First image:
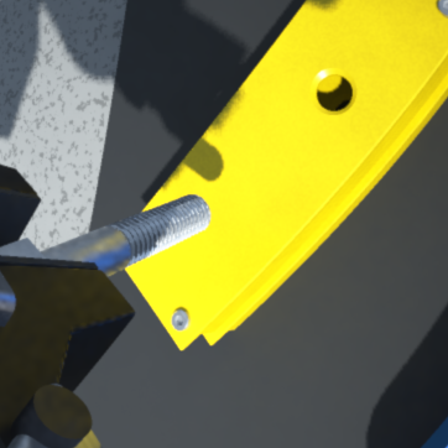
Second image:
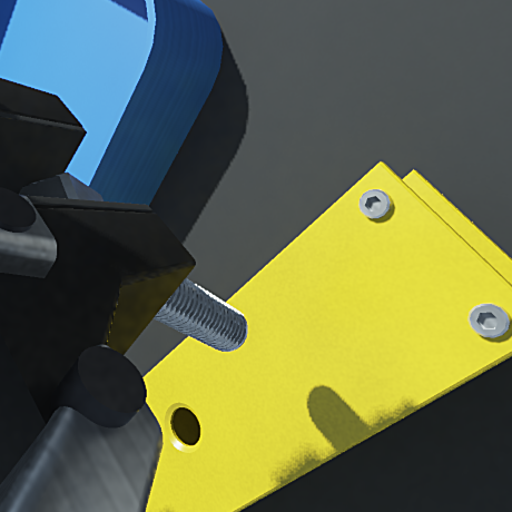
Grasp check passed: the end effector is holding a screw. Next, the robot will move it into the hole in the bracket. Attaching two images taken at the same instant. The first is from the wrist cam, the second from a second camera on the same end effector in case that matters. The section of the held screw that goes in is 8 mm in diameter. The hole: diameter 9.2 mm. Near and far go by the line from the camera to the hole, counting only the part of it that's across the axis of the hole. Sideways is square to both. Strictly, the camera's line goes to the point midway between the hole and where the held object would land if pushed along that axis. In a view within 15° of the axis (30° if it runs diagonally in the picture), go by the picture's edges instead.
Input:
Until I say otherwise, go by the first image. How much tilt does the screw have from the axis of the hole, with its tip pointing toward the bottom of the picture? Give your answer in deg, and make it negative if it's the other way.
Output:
-19
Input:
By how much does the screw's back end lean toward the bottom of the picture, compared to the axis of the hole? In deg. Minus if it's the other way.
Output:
+19
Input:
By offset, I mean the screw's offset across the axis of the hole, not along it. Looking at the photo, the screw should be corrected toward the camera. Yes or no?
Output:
Yes
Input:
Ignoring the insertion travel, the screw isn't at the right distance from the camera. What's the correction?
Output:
Bring it closer to the camera.
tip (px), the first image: [195, 212]
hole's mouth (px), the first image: [333, 91]
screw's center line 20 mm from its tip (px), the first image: [133, 239]
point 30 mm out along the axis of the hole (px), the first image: [288, 32]
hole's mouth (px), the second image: [183, 427]
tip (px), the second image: [228, 330]
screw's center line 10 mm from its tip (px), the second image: [200, 315]
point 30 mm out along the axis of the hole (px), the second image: [90, 457]
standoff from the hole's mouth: 2.17 cm
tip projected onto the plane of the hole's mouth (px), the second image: [289, 320]
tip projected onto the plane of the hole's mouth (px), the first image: [239, 225]
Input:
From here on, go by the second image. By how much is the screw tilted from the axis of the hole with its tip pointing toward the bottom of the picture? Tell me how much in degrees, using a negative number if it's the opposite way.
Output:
+17
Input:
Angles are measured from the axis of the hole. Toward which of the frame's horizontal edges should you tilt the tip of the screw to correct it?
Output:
Toward the top edge
